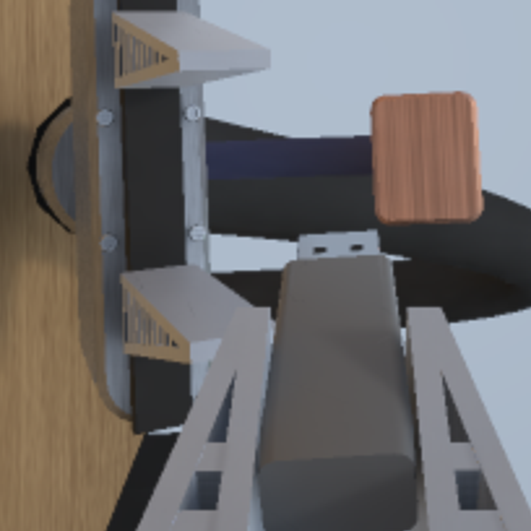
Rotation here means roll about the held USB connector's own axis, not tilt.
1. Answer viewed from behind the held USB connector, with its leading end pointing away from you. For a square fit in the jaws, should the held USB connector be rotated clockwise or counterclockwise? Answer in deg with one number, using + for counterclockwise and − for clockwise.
-4
